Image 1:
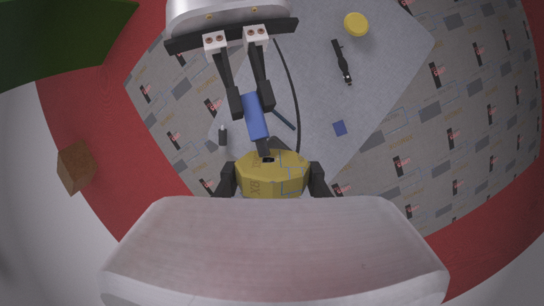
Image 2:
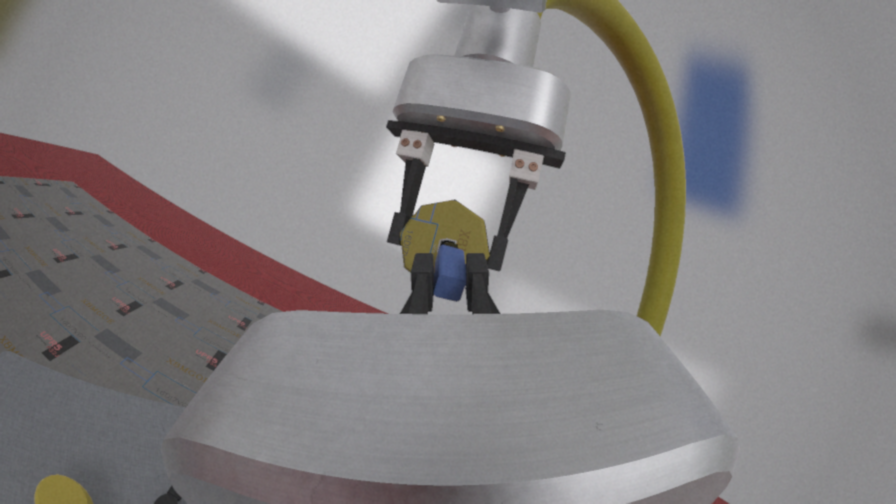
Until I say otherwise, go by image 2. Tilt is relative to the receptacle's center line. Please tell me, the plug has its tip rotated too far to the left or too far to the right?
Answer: Too far to the left.
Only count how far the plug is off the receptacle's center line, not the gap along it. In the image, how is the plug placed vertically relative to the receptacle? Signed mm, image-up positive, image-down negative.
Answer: -1.0 mm
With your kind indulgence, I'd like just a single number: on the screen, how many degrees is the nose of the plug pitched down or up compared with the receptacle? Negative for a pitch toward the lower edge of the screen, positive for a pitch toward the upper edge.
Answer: +27°
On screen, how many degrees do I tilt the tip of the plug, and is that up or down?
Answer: 27°, down
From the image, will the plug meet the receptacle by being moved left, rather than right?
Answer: Yes
